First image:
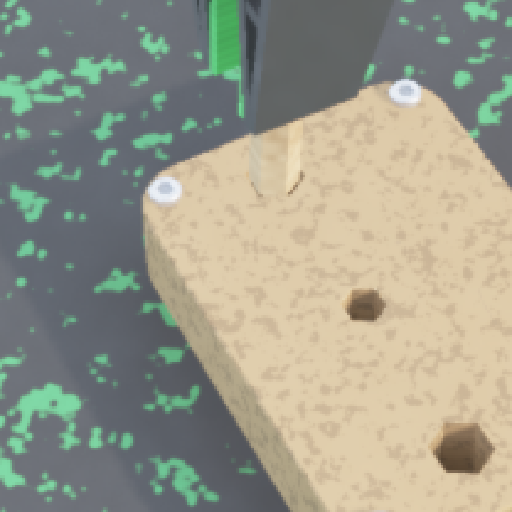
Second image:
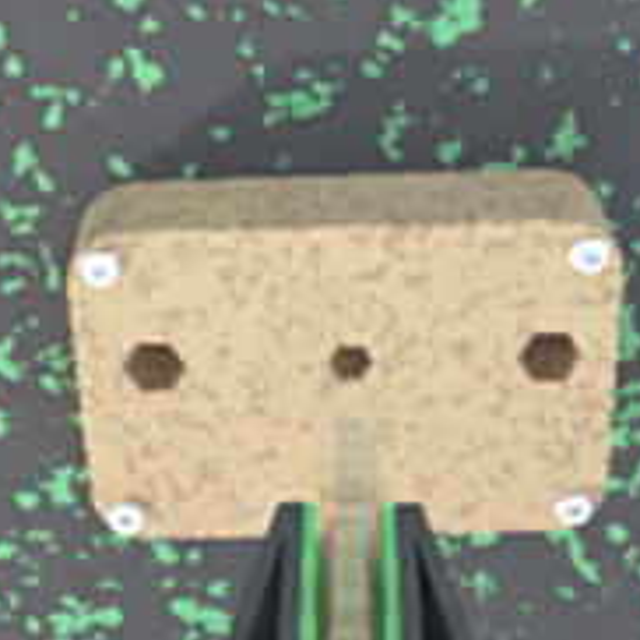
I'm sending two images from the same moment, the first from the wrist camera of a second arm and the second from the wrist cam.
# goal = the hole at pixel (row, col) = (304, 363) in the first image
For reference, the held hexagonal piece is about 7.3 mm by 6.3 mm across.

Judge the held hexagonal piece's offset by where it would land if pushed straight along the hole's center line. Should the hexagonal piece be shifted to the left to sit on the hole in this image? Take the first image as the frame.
No
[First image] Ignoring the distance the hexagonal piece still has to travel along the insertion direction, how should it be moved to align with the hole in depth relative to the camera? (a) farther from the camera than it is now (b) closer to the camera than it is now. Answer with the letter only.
a
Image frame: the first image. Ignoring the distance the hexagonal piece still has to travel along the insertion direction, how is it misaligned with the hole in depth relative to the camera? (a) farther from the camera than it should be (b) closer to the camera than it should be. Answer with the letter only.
b
